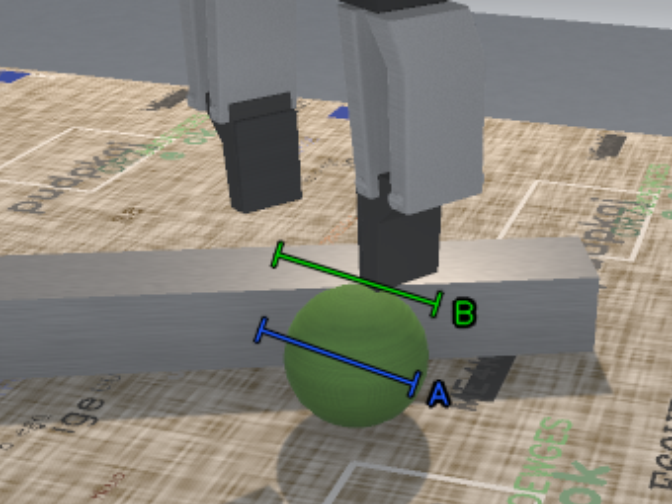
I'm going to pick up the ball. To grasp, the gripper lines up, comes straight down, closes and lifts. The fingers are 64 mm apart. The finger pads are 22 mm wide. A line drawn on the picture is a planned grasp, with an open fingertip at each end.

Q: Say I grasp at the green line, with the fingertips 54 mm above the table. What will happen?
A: The fingers miss it, and close on air.
